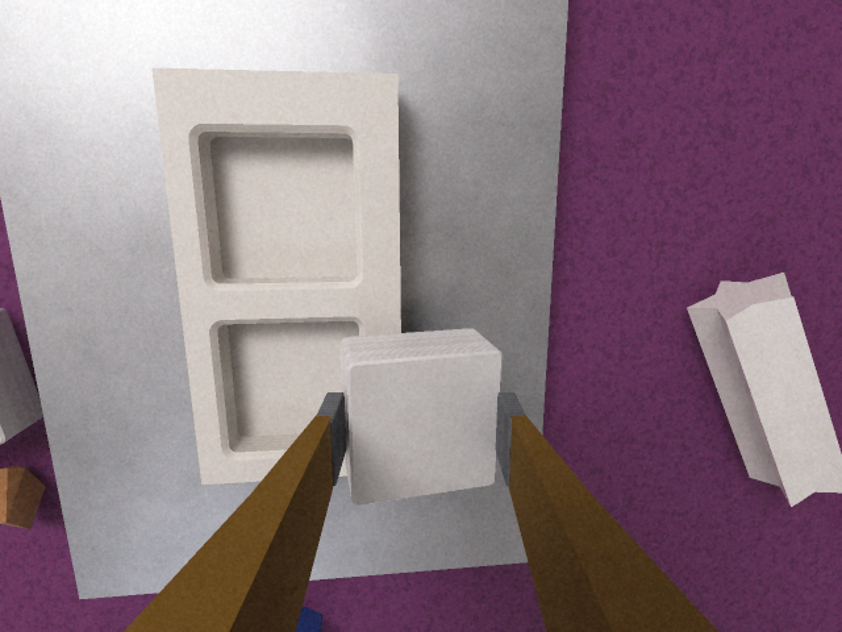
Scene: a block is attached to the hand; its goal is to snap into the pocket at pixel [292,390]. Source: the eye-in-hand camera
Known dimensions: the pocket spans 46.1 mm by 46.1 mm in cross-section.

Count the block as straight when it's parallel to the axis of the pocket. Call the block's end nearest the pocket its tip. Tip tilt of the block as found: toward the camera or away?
As found, the tip is tilted 2° toward the camera.
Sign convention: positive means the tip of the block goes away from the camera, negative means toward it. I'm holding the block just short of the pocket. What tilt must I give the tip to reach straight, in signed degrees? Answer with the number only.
2
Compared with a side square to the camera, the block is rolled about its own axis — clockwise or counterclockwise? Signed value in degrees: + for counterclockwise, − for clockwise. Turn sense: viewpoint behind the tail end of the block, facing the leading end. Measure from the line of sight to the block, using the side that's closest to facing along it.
-25
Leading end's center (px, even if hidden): [410, 396]
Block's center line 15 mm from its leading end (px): [420, 416]
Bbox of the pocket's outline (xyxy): [214, 322, 362, 455]
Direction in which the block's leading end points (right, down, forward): [-0.24, -0.27, 0.93]
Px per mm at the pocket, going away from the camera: 2.8
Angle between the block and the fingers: 14°
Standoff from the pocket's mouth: 6.0 mm
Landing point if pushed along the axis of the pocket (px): [408, 389]
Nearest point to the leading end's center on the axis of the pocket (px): [289, 397]
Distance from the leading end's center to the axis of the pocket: 39.6 mm
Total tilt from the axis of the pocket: 8°
